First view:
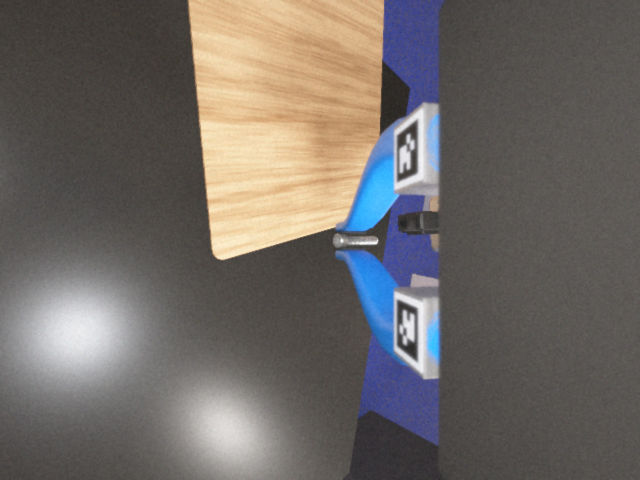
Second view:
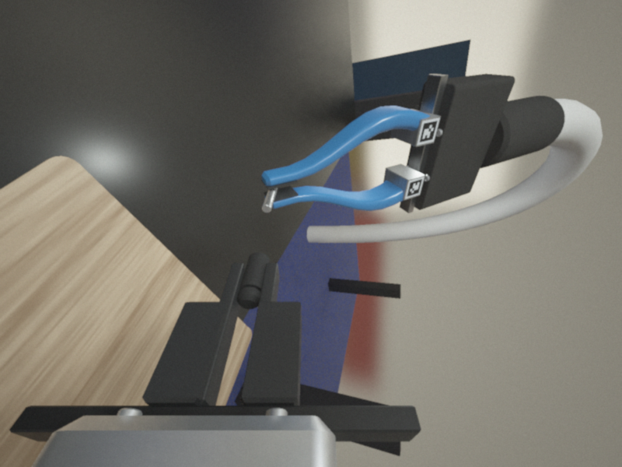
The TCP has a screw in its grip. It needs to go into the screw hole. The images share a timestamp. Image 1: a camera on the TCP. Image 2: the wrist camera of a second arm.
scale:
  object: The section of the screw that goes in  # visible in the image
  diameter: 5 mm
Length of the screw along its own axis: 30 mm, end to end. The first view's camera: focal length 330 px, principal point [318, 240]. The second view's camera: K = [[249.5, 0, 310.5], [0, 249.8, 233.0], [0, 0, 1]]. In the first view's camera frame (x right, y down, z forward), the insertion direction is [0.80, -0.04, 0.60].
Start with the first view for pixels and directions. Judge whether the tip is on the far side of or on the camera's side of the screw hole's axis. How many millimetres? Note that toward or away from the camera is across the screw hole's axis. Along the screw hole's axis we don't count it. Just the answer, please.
0.6 mm to the camera's side
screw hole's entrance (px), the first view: [403, 223]
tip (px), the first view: [375, 240]
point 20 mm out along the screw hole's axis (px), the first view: [382, 223]
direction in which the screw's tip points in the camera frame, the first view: [0.79, 0.00, 0.61]
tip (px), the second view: [266, 209]
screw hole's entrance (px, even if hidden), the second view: [259, 259]
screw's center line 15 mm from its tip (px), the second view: [271, 195]
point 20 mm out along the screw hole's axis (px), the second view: [266, 232]
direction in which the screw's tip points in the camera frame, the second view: [-0.04, 0.61, -0.79]
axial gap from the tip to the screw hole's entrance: 26.9 mm
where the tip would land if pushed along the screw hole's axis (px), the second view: [256, 242]
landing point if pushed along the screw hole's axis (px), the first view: [404, 239]
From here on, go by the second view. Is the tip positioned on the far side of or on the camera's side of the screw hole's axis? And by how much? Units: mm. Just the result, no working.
10.1 mm to the camera's side
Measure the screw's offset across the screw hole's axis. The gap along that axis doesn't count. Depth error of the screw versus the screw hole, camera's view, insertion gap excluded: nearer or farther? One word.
nearer
